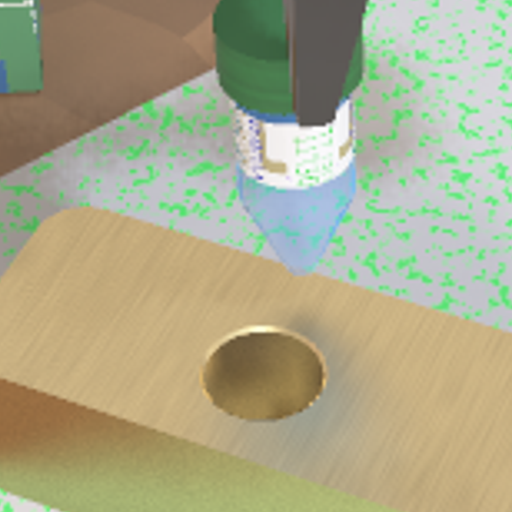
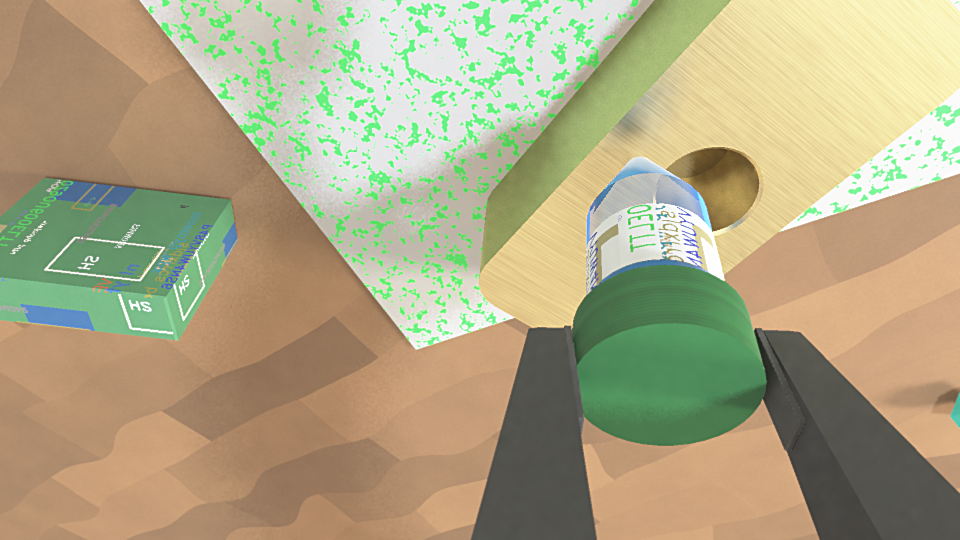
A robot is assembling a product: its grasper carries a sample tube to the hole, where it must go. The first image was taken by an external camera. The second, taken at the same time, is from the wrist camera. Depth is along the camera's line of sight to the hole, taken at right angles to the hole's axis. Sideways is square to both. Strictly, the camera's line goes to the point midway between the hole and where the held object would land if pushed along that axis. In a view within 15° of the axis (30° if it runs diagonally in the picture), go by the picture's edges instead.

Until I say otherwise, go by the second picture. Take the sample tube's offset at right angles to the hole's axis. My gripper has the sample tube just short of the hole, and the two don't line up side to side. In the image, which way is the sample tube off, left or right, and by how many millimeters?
Left, 12.1 mm

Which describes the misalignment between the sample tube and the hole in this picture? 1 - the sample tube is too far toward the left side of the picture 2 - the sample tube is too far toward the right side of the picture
1

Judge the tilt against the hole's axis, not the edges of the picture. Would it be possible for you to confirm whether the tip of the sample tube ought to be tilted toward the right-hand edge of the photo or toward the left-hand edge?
It ought to be tilted toward the left-hand edge.

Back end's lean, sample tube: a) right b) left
b

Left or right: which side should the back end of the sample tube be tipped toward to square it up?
Right

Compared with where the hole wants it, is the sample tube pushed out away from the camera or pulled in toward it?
Pulled in
